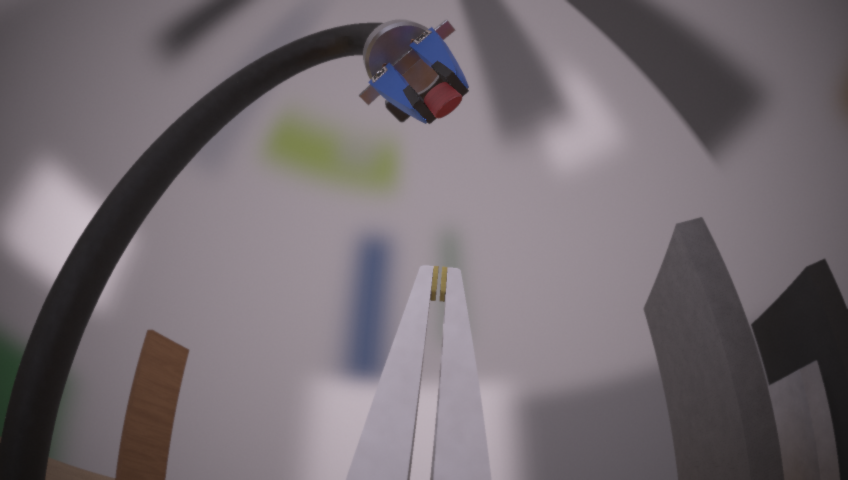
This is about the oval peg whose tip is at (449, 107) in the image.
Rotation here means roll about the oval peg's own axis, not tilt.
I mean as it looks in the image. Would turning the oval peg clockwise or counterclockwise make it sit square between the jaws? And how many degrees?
0°
